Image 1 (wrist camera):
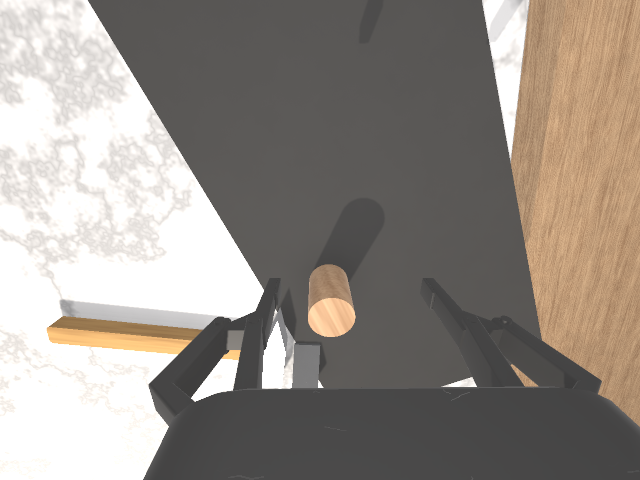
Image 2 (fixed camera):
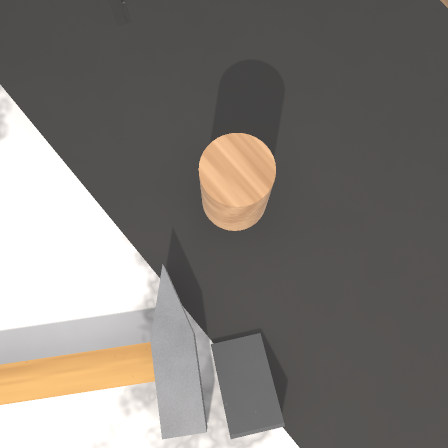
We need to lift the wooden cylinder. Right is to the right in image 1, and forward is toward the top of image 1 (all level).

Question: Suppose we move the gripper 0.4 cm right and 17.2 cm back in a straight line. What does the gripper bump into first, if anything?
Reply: Nothing
